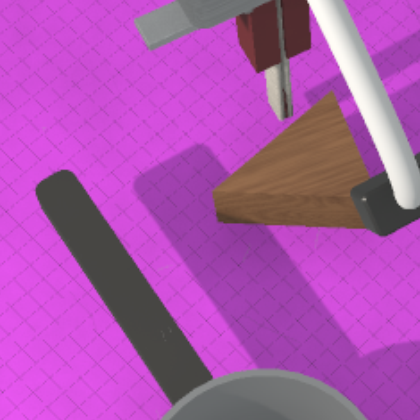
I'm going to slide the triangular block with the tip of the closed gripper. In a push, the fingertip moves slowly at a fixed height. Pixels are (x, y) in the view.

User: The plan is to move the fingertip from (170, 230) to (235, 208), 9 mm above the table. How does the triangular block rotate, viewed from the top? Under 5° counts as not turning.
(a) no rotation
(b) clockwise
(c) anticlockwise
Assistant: a

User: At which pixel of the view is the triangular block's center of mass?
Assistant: (309, 175)

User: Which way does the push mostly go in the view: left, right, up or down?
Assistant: right
